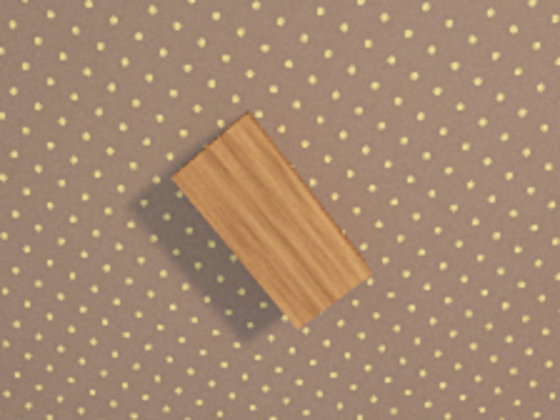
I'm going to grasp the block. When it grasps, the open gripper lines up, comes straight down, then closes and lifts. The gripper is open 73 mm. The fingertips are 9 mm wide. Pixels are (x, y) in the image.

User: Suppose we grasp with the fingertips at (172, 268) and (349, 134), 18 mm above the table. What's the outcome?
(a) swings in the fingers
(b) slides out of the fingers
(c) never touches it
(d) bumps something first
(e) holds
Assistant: e
